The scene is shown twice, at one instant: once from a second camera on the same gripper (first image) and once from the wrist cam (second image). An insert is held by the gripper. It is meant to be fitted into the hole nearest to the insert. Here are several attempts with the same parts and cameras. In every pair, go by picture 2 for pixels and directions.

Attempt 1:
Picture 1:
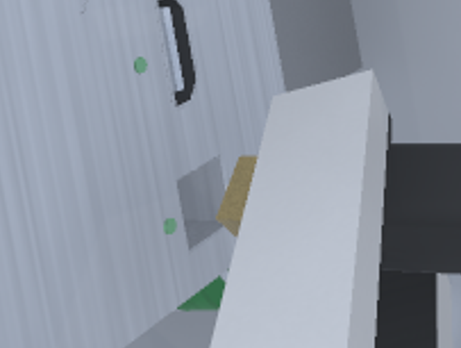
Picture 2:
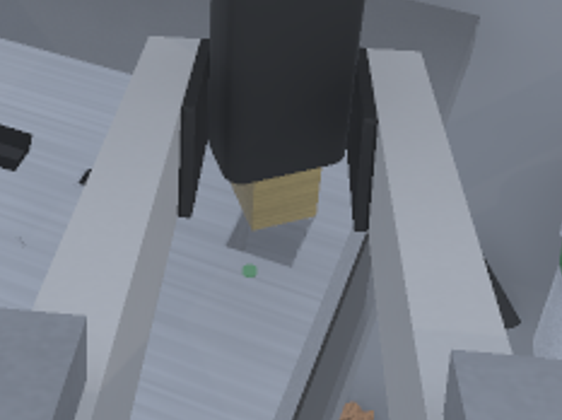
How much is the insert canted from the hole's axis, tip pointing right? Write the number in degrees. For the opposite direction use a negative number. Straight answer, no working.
-1
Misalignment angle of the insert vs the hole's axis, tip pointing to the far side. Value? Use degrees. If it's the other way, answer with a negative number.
0
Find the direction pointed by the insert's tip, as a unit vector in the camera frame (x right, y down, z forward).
[0.04, 0.75, 0.66]
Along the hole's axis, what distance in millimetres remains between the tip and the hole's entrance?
6 mm

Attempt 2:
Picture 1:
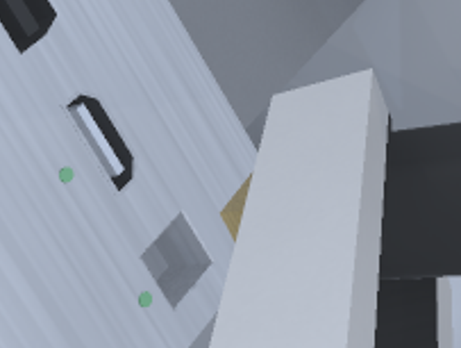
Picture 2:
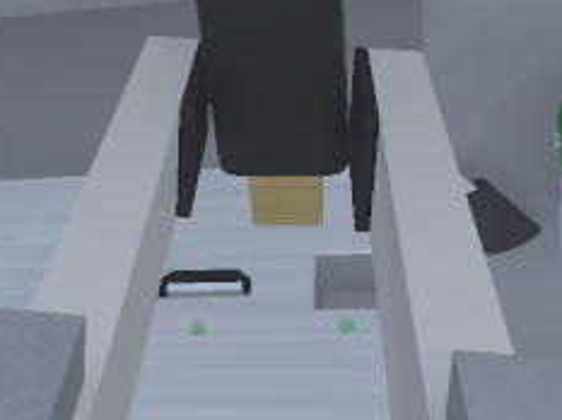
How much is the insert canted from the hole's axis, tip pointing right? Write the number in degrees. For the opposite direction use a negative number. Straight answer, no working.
-5
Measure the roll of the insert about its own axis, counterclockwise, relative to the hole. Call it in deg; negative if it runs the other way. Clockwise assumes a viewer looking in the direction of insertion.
0
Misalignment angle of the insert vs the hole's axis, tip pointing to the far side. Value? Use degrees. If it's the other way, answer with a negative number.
-4
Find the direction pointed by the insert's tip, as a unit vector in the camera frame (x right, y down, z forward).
[0.16, 0.75, 0.64]
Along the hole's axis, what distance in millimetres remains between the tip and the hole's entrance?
19 mm

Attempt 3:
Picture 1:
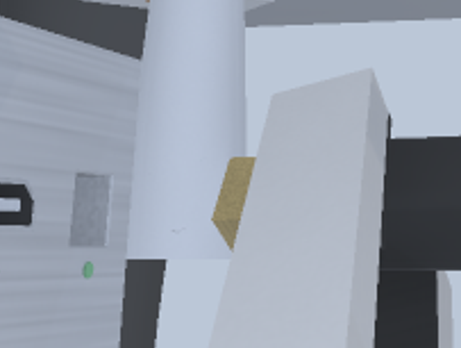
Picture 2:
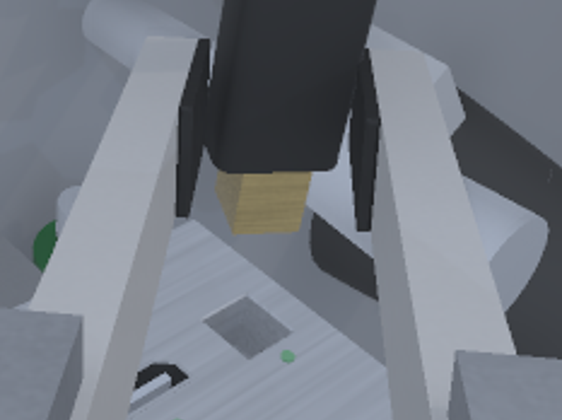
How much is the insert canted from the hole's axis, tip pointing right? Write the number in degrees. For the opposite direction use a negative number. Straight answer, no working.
0
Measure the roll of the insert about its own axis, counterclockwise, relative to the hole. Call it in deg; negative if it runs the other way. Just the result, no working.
-30
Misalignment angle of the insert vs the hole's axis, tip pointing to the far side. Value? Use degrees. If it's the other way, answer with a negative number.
0
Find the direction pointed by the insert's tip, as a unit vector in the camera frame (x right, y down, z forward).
[-0.10, 0.85, 0.52]
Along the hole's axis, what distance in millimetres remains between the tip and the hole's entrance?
22 mm
